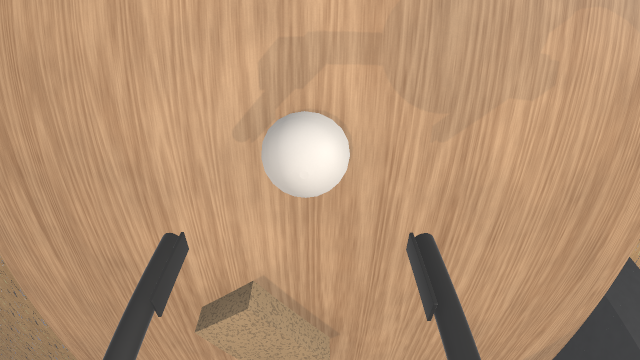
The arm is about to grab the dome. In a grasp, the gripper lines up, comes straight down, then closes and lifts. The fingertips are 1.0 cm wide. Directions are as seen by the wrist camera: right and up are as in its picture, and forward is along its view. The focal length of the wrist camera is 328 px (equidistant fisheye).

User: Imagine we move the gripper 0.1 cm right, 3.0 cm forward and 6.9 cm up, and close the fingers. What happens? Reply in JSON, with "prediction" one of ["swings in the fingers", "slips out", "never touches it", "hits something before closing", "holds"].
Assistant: {"prediction": "never touches it"}

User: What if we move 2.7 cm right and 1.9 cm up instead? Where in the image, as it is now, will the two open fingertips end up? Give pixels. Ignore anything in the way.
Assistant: (241, 198) and (463, 196)

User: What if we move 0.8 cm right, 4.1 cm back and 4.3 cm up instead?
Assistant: (159, 131) and (464, 129)

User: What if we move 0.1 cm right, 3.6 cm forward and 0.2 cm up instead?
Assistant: (213, 226) and (392, 226)
